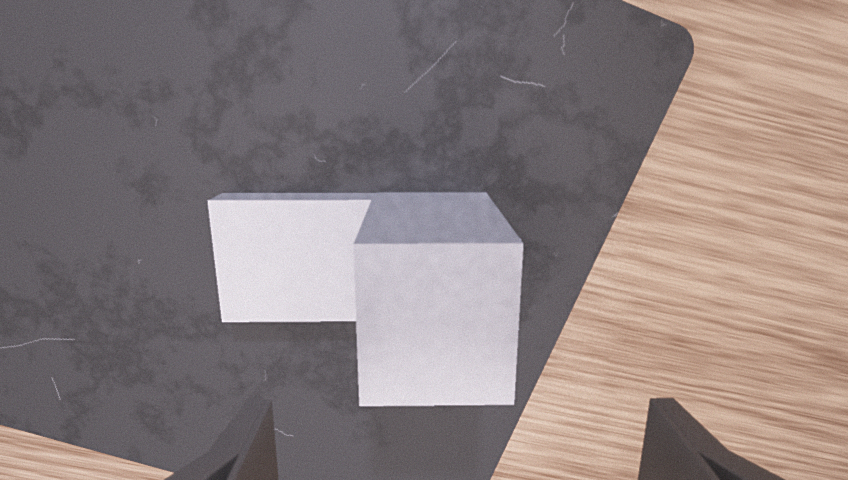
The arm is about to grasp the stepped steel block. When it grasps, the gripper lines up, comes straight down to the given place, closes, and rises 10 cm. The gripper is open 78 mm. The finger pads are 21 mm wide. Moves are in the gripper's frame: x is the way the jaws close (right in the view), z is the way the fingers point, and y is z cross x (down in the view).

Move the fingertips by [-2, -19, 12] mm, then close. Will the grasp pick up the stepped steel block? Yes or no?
No
